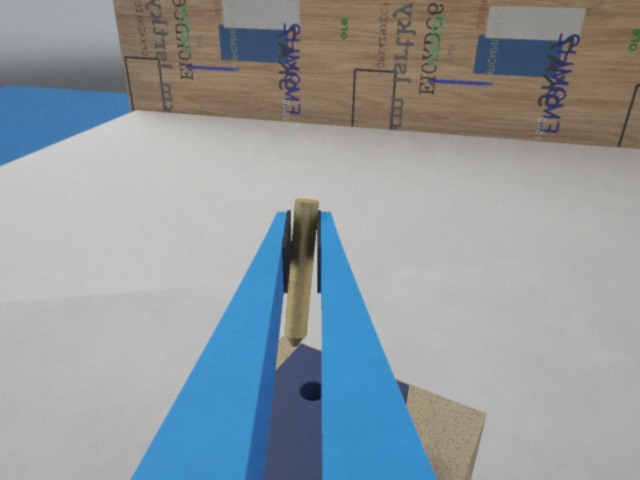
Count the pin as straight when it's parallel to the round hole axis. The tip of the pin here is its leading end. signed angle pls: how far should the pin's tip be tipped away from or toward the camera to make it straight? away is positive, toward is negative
+14°

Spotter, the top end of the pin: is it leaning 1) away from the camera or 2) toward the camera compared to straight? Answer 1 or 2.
1

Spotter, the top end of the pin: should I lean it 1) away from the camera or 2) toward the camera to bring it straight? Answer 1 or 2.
2

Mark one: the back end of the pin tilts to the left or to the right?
right

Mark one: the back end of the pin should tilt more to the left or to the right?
left

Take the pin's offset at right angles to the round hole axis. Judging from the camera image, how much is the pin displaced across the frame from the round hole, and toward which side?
6.4 mm toward the left

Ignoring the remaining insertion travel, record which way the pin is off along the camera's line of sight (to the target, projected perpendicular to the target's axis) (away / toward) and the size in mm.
Toward, 1.6 mm

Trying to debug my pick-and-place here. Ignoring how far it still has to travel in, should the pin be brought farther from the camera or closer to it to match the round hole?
Farther

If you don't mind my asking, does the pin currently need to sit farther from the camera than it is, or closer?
farther
